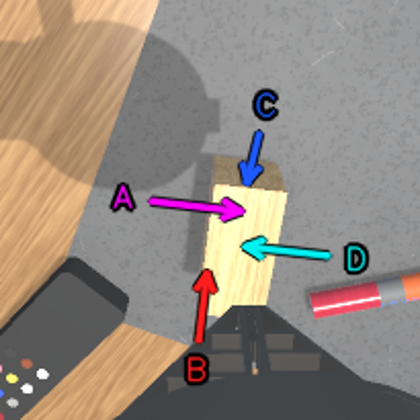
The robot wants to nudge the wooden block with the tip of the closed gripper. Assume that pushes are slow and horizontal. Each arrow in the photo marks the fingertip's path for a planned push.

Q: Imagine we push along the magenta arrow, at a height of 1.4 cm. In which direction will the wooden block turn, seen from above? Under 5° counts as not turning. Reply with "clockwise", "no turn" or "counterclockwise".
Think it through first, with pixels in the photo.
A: The push goes from (152, 201) to (240, 211).
In the photo, it goes mostly right.
The center of mass is at (238, 237). Projected to the push's height, it's at (237, 230).
The push's line passes above the center of mass.
Pushing right, above the center of mass, turns it clockwise.
Answer: clockwise
